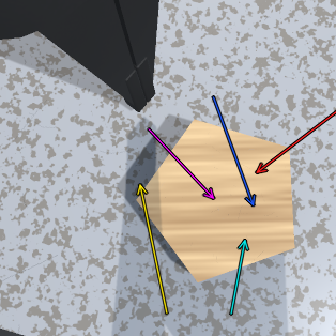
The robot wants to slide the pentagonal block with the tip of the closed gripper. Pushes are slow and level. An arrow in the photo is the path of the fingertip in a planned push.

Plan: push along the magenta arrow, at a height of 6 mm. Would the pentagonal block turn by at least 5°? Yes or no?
No
